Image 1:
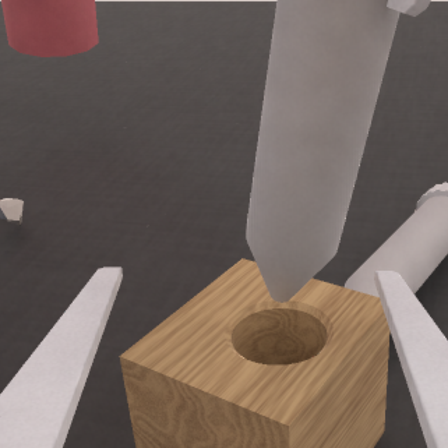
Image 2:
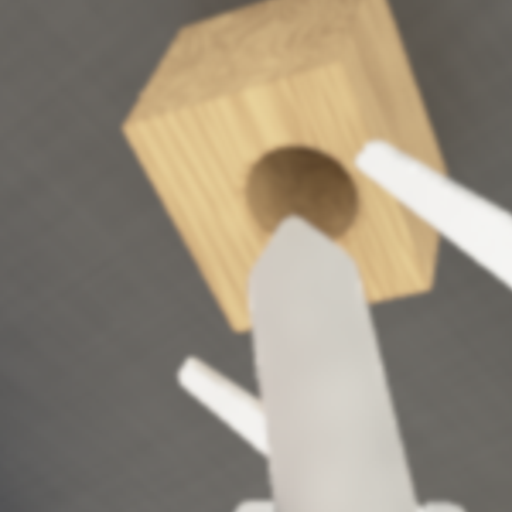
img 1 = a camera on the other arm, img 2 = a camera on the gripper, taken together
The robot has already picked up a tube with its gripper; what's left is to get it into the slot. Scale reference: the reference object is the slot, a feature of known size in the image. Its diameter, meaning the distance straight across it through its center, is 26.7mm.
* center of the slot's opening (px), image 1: (279, 330)
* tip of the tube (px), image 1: (280, 294)
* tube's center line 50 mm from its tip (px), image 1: (311, 138)
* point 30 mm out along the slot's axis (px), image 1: (275, 234)
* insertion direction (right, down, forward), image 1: [0.04, 0.88, 0.48]
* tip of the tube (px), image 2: (293, 228)
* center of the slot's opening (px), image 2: (300, 202)
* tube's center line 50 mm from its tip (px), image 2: (321, 379)
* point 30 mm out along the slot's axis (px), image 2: (274, 280)
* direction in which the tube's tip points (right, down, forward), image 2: [-0.16, -0.71, 0.68]
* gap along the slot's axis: 12 mm
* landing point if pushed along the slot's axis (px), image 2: (302, 199)
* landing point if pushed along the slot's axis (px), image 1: (282, 330)

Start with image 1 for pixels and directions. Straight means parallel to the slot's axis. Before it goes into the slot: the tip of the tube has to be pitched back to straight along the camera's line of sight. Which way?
Toward the lens

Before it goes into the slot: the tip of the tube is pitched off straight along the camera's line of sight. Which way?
Away from the lens

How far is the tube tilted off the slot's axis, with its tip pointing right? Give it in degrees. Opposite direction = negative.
-9
